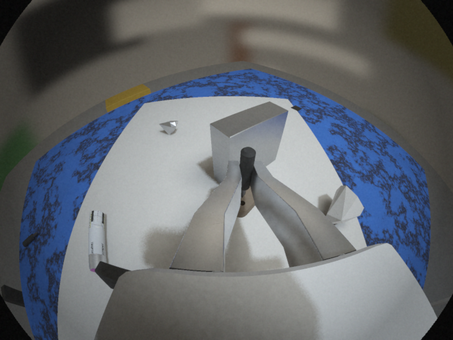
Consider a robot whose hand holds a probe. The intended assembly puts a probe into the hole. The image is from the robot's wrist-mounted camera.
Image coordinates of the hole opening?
(242, 203)
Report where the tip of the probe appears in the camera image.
(242, 197)
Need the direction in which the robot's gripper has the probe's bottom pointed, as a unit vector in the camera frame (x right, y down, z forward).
[0.00, 0.66, 0.75]
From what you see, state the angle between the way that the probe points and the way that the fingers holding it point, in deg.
65°
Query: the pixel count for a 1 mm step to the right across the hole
1.0
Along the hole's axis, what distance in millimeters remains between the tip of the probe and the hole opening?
10.3 mm
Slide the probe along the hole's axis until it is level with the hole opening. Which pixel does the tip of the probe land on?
(241, 202)
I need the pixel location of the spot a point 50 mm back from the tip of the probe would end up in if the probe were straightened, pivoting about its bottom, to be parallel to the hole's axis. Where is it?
(247, 160)
